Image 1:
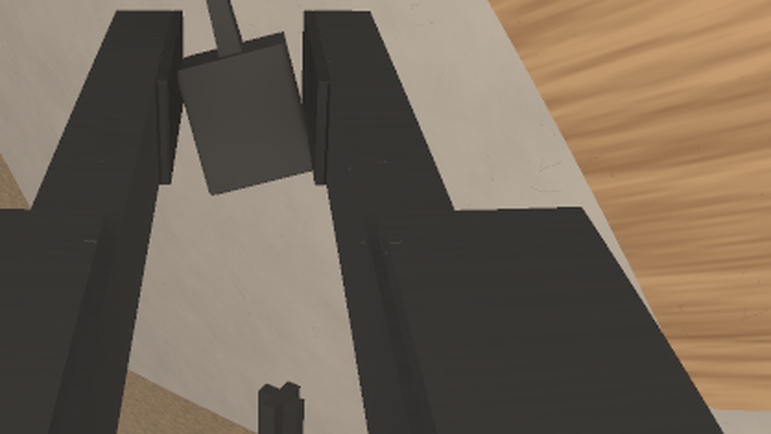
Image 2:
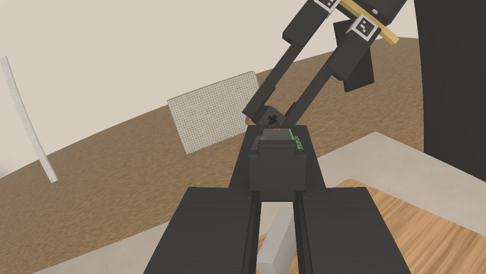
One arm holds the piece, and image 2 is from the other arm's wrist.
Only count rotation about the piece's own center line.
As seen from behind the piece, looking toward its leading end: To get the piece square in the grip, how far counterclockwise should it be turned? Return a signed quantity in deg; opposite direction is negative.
2
